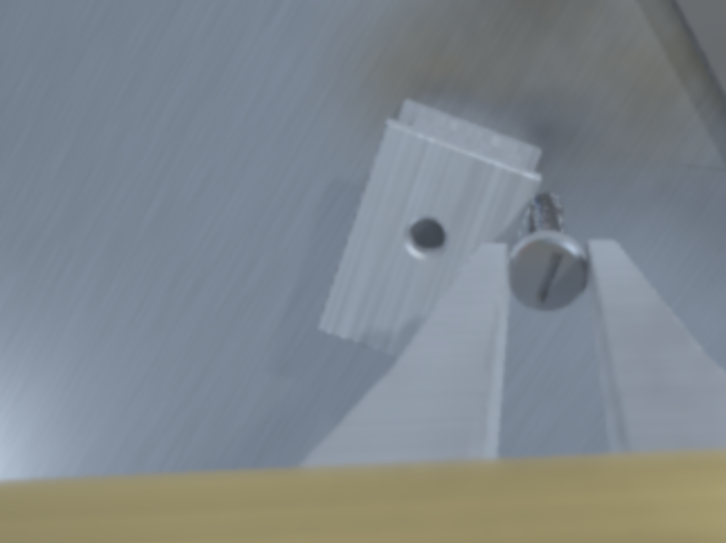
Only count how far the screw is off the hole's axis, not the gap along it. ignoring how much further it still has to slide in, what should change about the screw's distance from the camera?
make it farther
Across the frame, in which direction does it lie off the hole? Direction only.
right
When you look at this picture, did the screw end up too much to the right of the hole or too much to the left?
right
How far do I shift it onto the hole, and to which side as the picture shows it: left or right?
20.3 mm to the left
